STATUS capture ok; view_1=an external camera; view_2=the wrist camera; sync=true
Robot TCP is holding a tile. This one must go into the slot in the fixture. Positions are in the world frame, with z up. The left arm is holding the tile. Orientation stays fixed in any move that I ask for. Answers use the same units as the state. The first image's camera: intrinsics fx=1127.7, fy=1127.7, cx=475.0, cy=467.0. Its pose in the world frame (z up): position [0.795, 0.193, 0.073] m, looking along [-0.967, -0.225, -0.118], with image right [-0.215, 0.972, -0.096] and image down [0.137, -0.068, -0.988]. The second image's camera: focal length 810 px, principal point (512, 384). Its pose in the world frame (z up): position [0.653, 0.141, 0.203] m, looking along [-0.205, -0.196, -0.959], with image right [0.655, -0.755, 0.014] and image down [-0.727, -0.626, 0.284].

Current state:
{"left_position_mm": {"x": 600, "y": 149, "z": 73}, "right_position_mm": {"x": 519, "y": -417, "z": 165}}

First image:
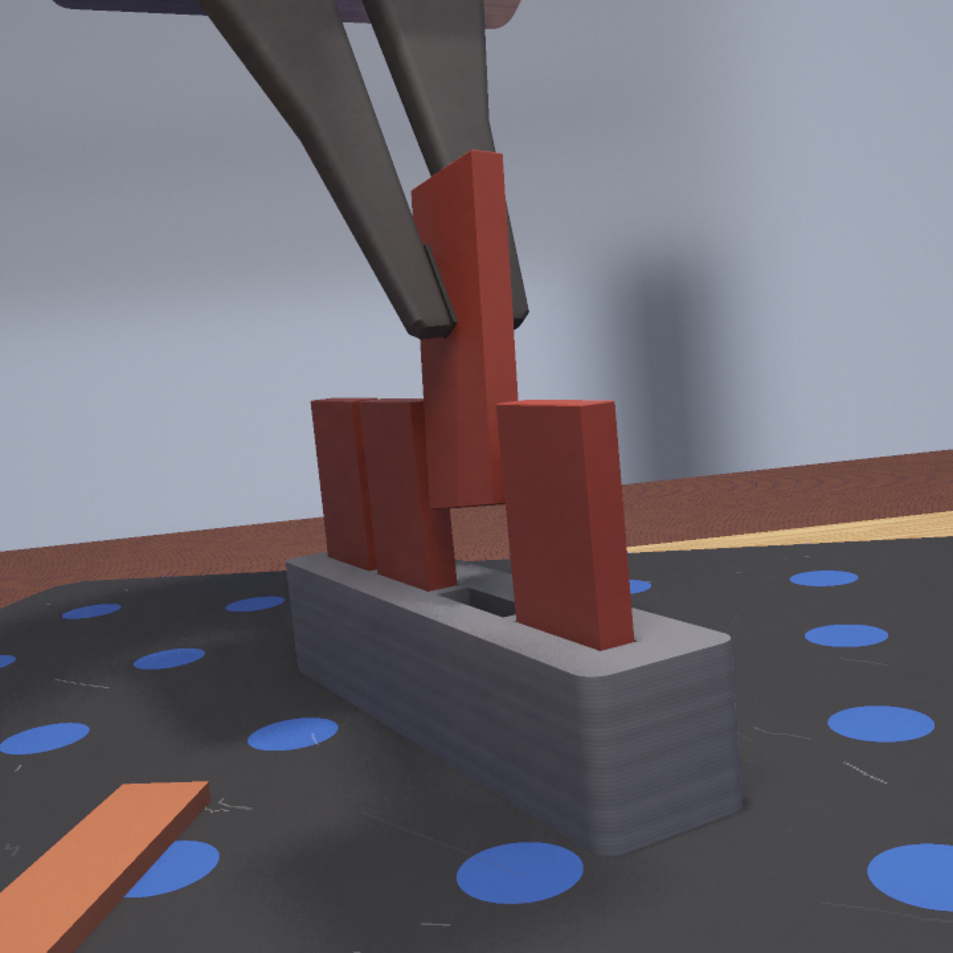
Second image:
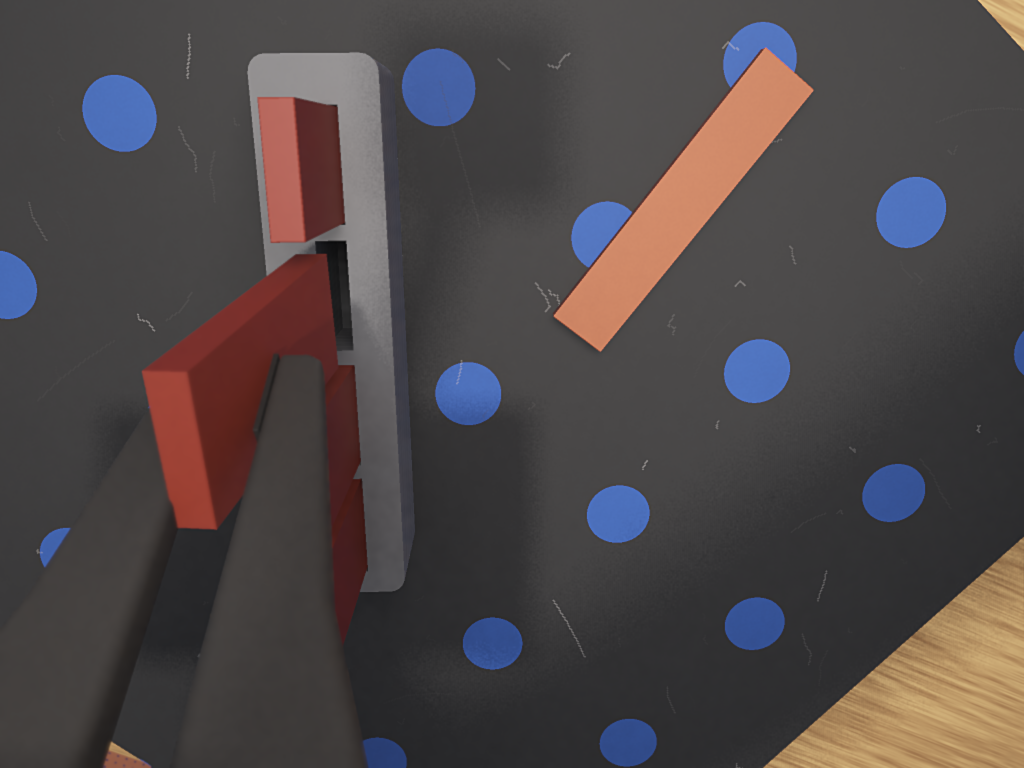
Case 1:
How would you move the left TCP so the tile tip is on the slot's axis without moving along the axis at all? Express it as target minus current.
{"x": 0, "y": 0, "z": 0}
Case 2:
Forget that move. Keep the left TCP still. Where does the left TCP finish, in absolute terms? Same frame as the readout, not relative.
{"x": 600, "y": 149, "z": 73}
